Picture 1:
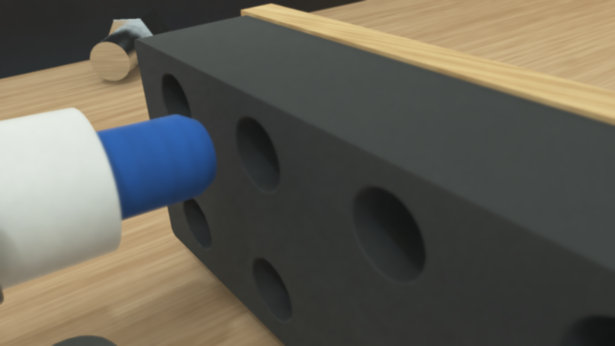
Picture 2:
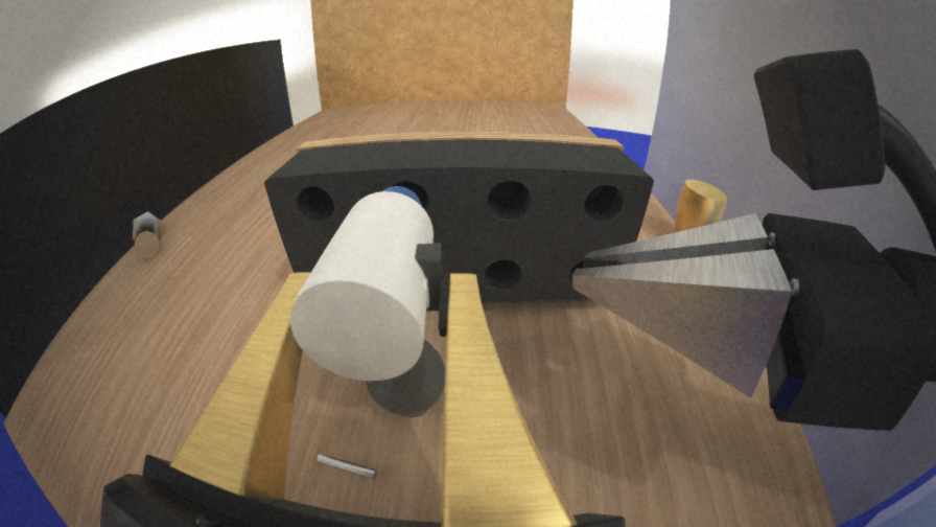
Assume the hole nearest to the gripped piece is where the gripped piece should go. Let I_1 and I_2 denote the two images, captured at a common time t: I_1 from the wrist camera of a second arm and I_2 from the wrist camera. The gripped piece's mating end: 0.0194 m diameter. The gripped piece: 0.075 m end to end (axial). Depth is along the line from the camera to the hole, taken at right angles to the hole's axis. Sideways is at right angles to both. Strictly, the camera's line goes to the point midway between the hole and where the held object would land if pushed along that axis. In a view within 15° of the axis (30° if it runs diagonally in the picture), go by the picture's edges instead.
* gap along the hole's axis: 14.9 mm
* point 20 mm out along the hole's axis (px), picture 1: x=184, y=182
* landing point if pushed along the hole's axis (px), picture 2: x=405, y=190
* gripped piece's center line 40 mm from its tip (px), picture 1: x=14, y=201
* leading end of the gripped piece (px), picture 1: x=199, y=152
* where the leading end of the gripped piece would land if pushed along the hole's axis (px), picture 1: x=253, y=133
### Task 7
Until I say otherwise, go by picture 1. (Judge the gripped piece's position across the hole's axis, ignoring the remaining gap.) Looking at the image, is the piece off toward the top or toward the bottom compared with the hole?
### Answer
It's off toward the top of the image.
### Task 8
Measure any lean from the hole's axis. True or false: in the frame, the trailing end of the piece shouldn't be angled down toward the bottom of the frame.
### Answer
False
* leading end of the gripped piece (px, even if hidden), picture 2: x=399, y=205
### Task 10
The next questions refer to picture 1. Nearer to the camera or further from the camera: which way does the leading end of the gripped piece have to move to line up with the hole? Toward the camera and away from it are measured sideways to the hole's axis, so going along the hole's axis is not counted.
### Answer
further
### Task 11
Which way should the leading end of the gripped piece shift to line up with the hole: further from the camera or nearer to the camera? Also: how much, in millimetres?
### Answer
further, 2.4 mm
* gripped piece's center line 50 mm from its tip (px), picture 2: x=374, y=274
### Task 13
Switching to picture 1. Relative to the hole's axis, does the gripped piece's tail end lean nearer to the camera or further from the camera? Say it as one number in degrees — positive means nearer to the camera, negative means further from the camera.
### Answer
+5
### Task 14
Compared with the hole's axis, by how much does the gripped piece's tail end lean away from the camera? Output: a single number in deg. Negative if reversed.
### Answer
-5
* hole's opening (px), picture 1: x=256, y=155
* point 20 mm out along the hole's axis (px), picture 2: x=399, y=224
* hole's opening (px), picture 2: x=407, y=201
